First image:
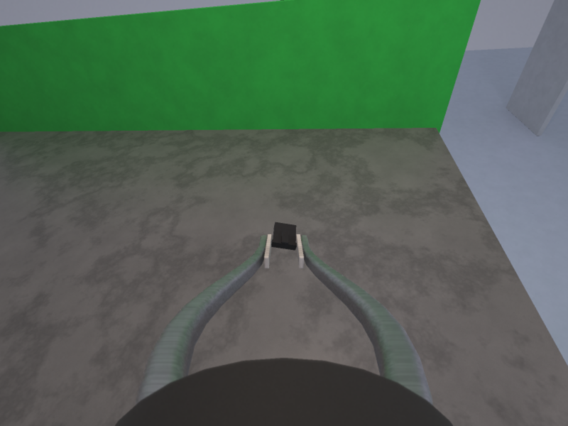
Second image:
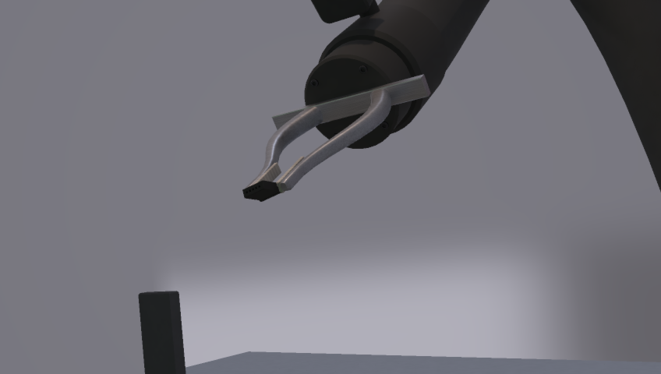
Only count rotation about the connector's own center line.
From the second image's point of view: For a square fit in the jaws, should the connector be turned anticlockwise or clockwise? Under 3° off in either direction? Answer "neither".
Clockwise

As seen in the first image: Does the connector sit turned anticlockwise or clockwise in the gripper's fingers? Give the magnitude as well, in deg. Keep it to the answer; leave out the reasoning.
10° clockwise

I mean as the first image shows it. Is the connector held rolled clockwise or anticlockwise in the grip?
Clockwise

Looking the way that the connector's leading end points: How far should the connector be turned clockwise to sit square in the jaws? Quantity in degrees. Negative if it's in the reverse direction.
-10
